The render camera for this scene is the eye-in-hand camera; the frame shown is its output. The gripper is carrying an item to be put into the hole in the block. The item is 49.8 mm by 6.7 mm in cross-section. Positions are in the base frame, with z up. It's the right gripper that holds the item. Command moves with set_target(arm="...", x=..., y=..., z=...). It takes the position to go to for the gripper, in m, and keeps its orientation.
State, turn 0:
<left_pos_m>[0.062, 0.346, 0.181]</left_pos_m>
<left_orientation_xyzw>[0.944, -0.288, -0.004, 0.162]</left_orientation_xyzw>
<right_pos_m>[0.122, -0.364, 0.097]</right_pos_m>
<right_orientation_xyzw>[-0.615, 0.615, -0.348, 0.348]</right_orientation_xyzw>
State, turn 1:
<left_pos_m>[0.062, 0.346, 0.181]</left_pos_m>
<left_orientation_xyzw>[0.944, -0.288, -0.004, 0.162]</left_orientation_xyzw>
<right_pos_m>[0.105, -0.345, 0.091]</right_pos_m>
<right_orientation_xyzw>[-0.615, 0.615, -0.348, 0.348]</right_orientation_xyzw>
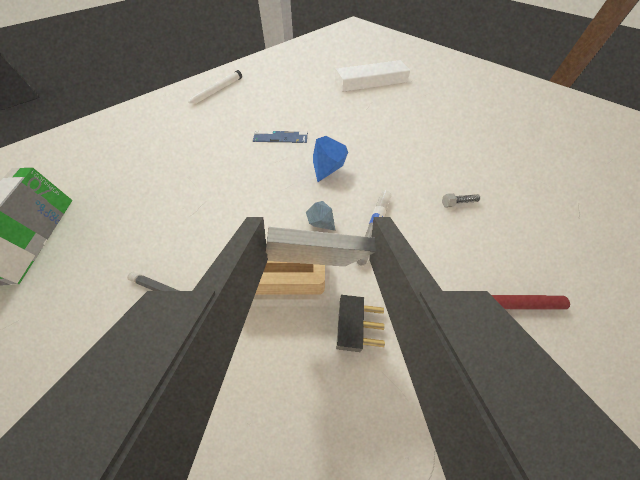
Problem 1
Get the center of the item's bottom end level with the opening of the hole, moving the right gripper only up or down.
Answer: set_target(arm="right", x=0.105, y=-0.345, z=0.066)
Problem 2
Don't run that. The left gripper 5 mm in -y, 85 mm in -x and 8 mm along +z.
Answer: set_target(arm="left", x=-0.023, y=0.341, z=0.189)
